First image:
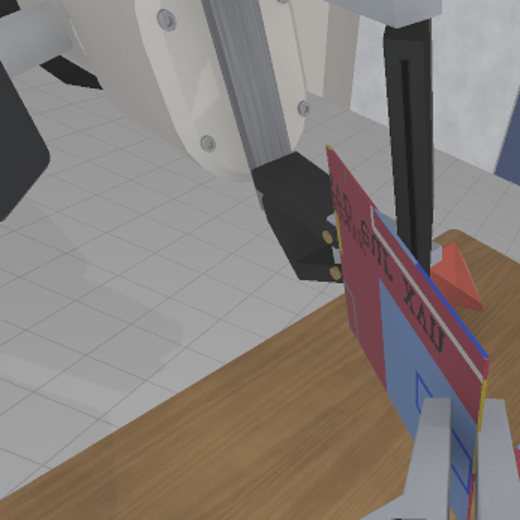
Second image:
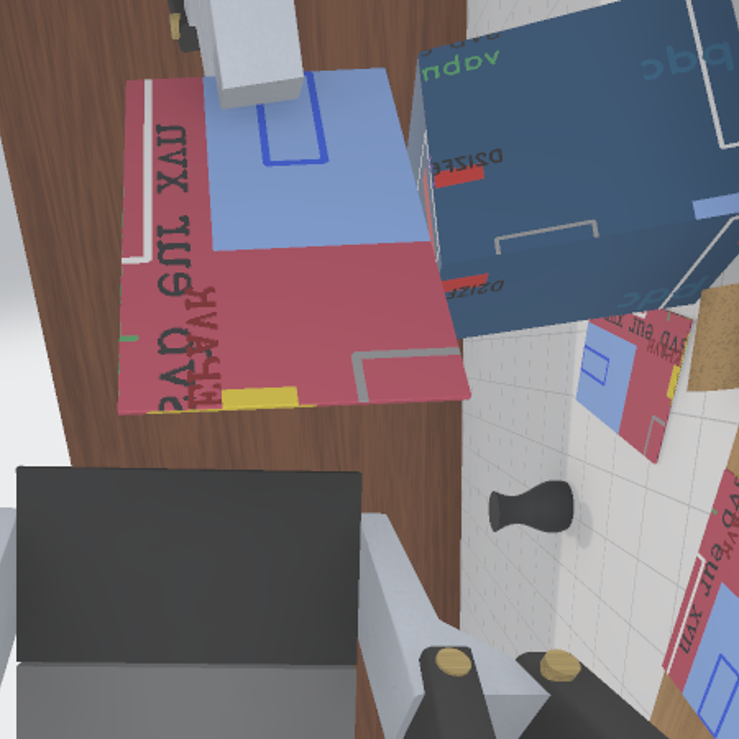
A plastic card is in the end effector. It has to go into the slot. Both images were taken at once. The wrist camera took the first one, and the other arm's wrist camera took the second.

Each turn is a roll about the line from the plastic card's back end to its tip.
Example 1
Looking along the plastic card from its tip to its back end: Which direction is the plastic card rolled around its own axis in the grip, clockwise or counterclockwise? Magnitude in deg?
Counterclockwise, 3°
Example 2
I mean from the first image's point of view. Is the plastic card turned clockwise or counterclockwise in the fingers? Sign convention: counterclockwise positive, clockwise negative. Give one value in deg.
-3
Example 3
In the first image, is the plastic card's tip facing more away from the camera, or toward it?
Away
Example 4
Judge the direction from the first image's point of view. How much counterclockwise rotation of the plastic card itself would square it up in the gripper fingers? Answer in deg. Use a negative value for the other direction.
+3
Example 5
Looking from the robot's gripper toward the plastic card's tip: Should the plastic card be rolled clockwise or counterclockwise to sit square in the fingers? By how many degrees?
Counterclockwise, 3°
